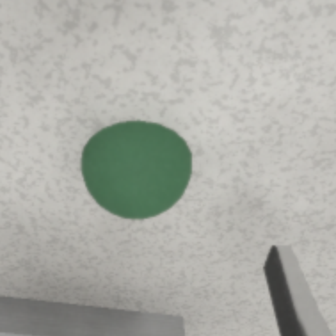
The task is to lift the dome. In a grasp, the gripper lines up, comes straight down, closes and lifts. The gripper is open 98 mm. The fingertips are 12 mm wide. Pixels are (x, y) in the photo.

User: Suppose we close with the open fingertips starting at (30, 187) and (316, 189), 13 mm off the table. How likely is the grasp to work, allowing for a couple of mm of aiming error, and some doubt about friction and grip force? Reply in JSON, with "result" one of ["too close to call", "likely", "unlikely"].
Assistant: {"result": "unlikely"}
